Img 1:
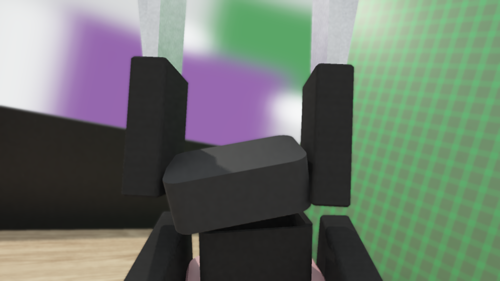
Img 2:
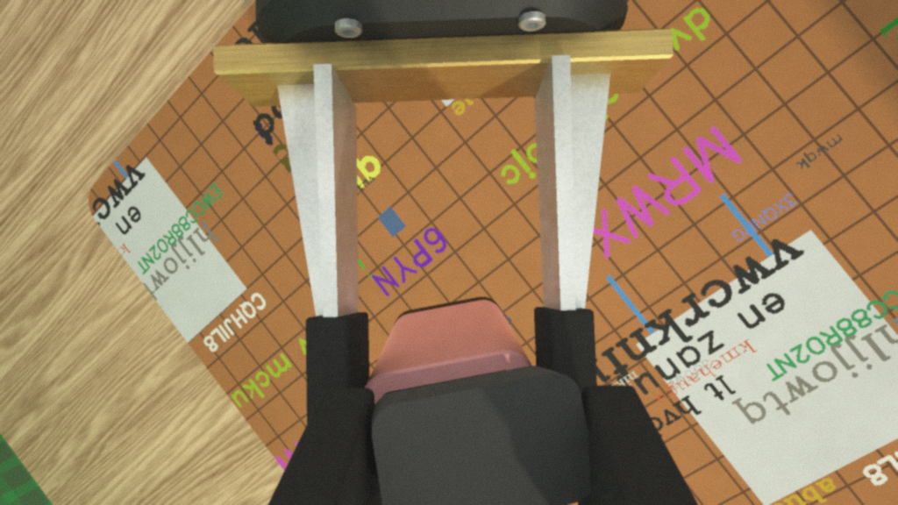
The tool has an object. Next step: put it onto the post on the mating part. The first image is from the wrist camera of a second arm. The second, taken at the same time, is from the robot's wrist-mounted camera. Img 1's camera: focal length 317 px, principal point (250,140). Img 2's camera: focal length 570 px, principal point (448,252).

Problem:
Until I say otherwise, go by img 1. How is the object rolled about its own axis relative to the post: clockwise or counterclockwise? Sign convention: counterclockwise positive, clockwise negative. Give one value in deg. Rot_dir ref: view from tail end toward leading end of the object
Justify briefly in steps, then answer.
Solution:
Across its leading end, its midline runs from (178,215) to (304,191)
Matched to the post, that would run from (178,216) to (303,190)
So it's rolled about 2° clockwise
So: -2
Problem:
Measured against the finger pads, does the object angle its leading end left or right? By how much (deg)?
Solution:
11° right
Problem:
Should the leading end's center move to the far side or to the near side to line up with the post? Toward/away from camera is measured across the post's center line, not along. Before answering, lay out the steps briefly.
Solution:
Img 1: leading end at (242,203), post at (253,217)
Img 2: leading end at (470,435), post at (454,448)
Let g be the gap along the axis, d the offset away from img 1's camera, and s the offset to the right in img 1
s ≈ -2.9 mm
In img 1 it looks 3.5 mm out along the axis: 0.92 g + 0.38 d + 0.01 s = 3.5
In img 2 it looks -1.9 mm out along the axis: 0.39 g + 0.92 d + 0.03 s = -1.9
Solving: g = 5.6 mm, d = -4.4 mm
So: Far side
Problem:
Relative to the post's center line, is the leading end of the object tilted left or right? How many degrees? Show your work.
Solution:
Leading end at (242,203)
10 mm back along its center line: (235,166)
If it were straight, that would be at (241,163)
The difference has a component of 6.0 px left
At about 4.15 px/mm, that's 6.0 / 4.15 = 1.4 mm
Its tail end leans asin(1.4 / 10) = 8° that way, so its leading end points right
So: 8° right
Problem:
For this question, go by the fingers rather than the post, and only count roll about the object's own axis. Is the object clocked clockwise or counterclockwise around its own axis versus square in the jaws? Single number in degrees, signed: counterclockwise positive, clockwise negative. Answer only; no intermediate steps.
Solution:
9
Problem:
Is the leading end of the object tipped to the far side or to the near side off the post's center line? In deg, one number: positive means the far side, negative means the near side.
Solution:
9
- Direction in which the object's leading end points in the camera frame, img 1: [0.15, 0.94, 0.31]
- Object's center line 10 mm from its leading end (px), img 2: (482,449)
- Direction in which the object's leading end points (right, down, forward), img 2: [-0.14, 0.11, 0.98]
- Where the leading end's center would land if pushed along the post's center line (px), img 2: (469,423)
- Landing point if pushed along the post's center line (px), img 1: (242,224)
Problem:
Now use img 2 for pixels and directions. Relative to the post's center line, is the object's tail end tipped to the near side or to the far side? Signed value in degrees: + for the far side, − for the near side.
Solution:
-9
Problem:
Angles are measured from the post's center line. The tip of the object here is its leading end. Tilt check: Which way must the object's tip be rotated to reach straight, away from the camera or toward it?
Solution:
The tip must be rotated 9° toward the camera.
